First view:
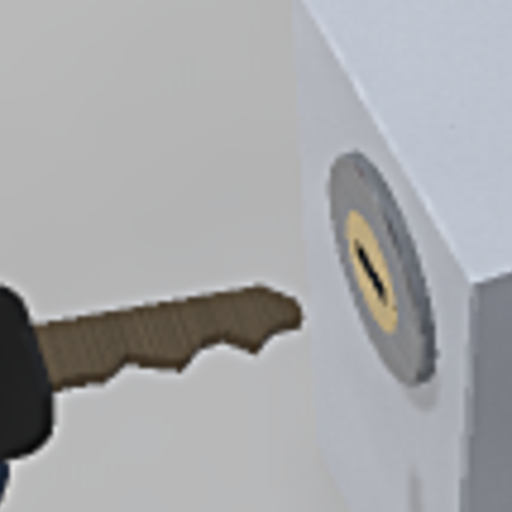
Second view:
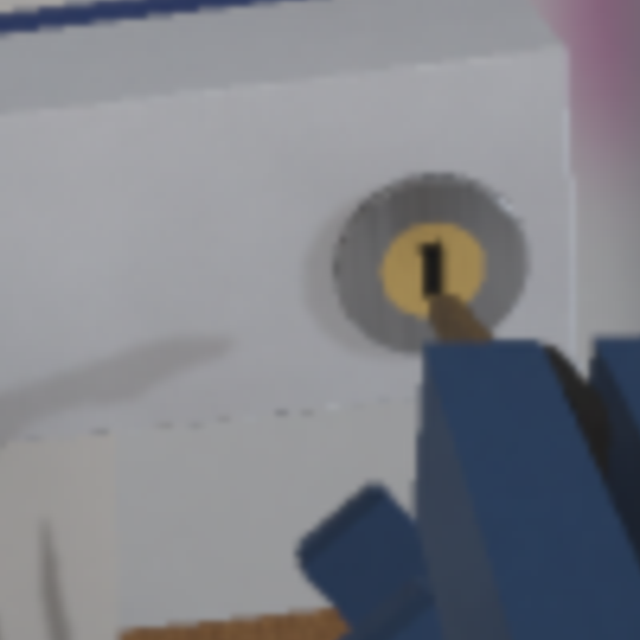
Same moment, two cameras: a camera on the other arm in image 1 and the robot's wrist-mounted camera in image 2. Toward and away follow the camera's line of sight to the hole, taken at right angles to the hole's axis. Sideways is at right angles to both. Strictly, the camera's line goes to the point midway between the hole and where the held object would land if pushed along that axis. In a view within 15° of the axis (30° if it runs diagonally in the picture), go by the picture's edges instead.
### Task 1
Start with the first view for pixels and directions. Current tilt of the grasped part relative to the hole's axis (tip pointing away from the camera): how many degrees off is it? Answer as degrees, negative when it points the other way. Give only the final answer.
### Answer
9
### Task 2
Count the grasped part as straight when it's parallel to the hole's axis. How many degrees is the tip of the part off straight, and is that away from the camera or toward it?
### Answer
9°, away from the camera
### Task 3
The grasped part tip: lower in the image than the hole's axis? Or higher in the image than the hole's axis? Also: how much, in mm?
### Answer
Lower, 1.8 mm
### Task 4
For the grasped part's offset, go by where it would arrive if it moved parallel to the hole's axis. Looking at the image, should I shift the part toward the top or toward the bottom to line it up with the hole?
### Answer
Shift it toward the top of the image.
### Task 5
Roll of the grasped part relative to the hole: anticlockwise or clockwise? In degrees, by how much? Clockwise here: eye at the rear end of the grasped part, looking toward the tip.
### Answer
Hard to tell from this view: probably between 30 degrees clockwise and 1 degree clockwise. I'd look again from closer, or from another side.
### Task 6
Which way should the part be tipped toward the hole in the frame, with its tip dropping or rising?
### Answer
rising
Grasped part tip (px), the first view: (298, 314)
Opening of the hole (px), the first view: (371, 272)
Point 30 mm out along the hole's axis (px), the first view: (92, 362)
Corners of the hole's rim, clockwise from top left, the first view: (356, 236), (386, 290), (386, 308), (357, 255)
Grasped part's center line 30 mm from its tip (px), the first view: (8, 366)
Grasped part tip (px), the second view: (436, 311)
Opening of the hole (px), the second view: (433, 270)
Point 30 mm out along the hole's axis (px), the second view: (472, 382)
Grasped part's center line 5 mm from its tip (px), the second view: (450, 327)
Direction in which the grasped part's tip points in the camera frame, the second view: [-0.19, -0.22, 0.96]
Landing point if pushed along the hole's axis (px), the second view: (426, 281)
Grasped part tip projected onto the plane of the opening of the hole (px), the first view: (377, 288)
